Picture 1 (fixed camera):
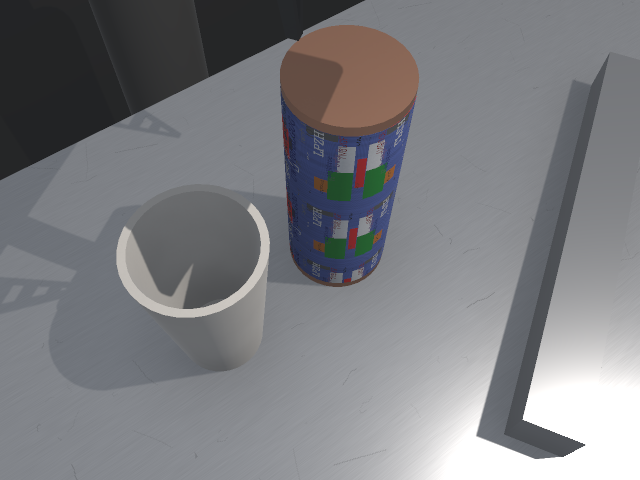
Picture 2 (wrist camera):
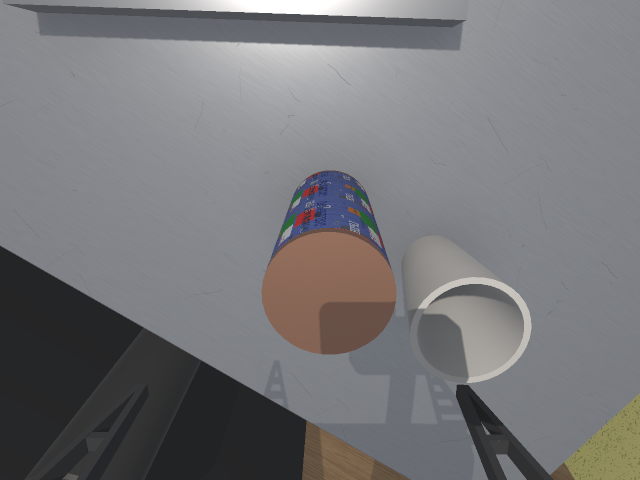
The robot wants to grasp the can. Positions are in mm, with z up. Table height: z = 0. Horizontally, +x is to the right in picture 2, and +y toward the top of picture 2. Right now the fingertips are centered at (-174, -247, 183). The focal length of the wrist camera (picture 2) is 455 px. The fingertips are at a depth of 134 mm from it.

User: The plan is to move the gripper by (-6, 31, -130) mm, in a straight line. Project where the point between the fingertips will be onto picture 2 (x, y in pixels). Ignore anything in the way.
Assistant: (304, 191)

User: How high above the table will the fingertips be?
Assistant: 54 mm

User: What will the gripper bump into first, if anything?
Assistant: Nothing

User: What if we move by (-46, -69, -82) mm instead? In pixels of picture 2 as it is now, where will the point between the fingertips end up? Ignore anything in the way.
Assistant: (224, 400)

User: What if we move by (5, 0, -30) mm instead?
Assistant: (320, 337)
